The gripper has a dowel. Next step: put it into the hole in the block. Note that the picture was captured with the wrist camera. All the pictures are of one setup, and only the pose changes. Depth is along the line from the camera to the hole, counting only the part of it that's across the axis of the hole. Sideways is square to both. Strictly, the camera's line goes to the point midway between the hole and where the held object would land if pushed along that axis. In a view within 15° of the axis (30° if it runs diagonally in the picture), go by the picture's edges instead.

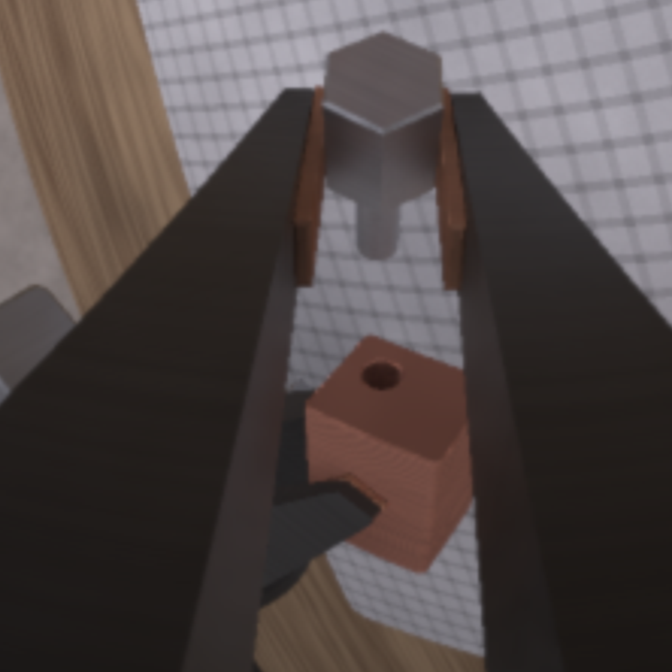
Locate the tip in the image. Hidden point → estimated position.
[377, 244]

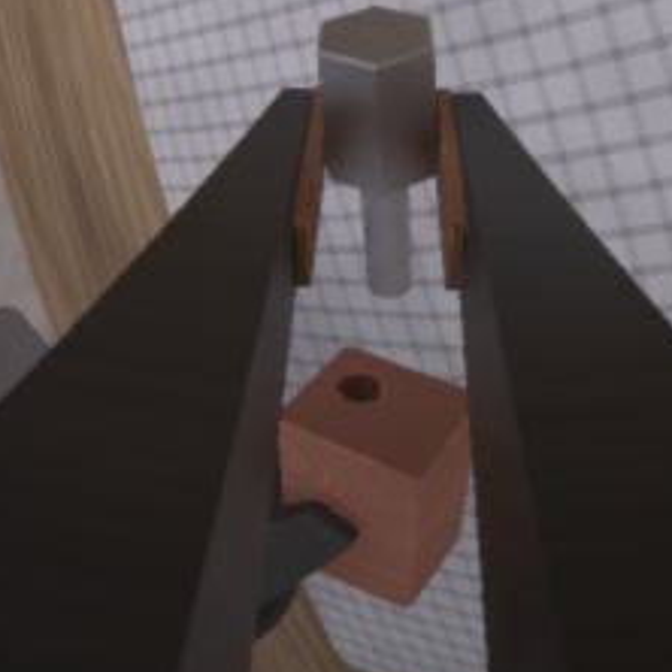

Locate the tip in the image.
[390, 286]

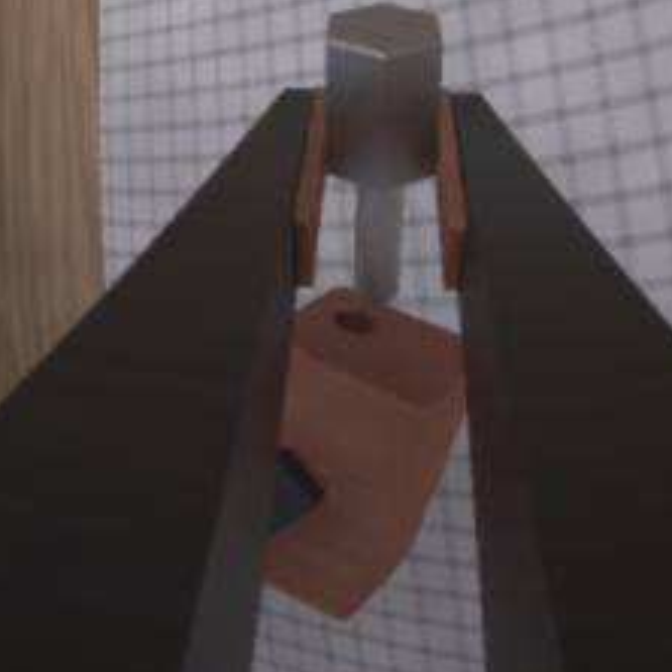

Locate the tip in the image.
[376, 292]

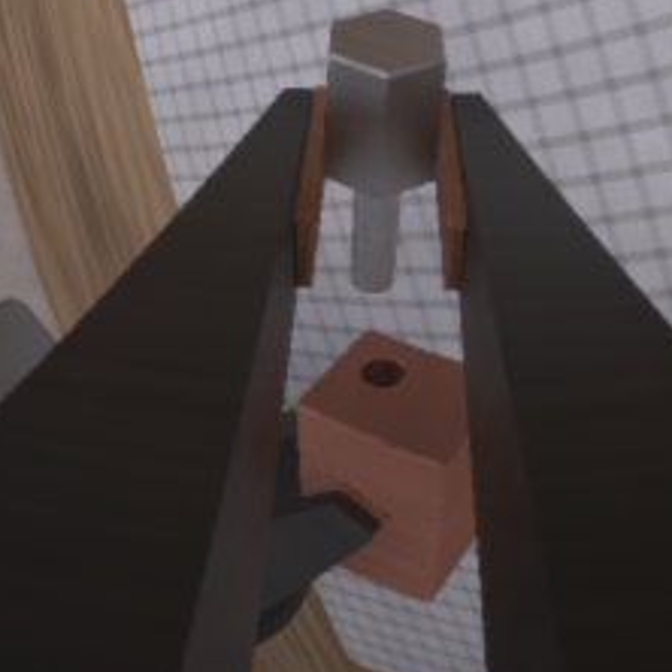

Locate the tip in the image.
[372, 280]

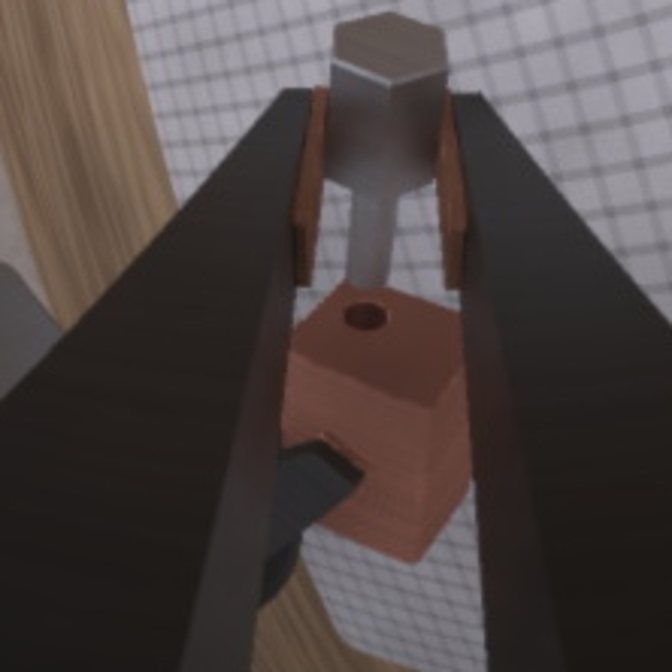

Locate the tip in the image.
[367, 276]

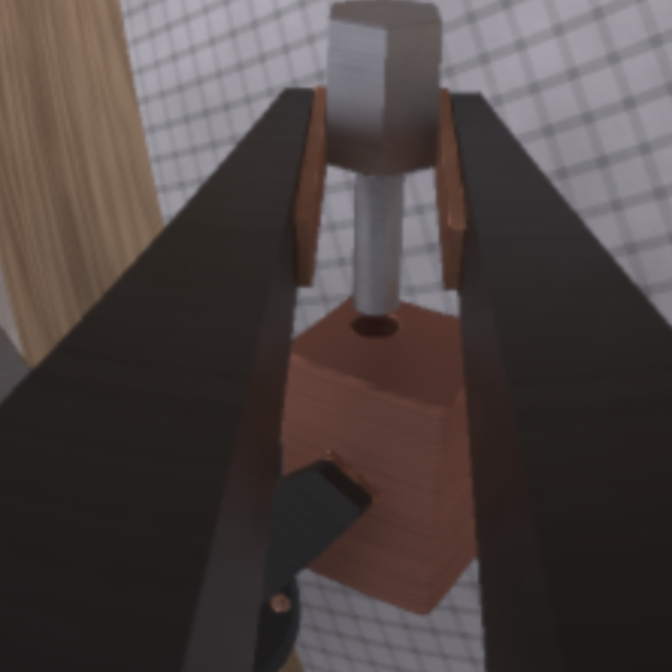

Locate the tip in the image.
[375, 306]

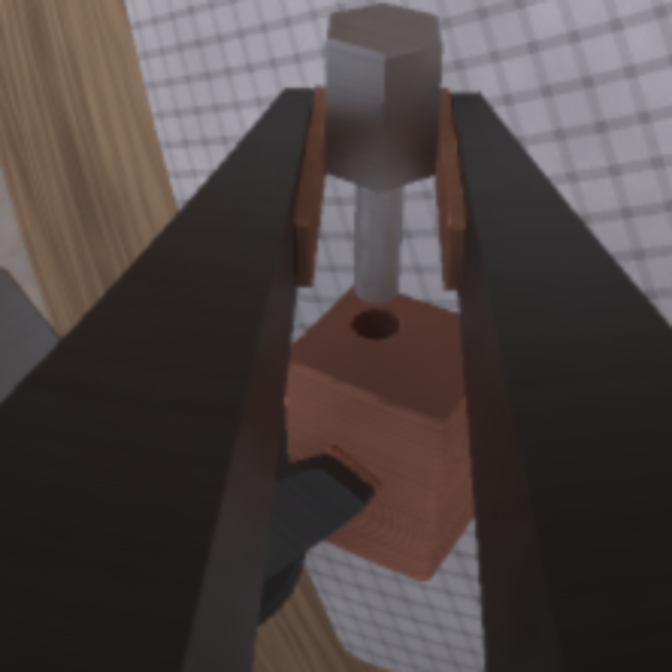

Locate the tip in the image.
[376, 292]

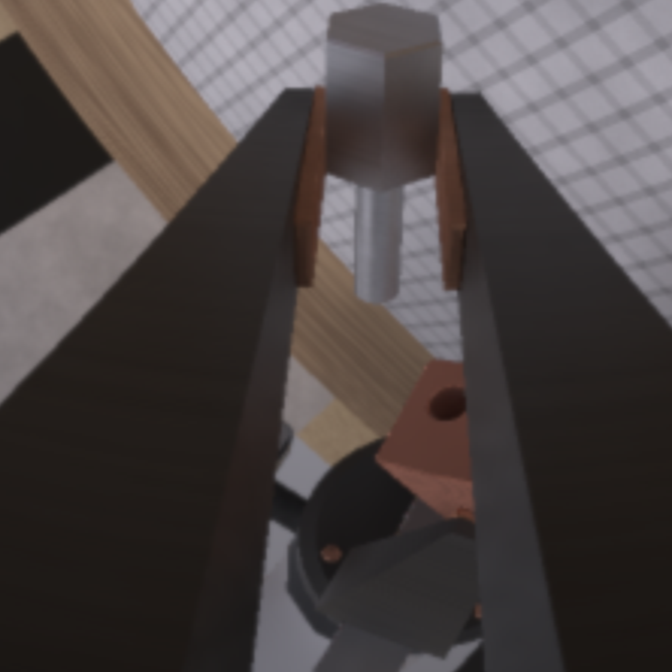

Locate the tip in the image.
[376, 292]
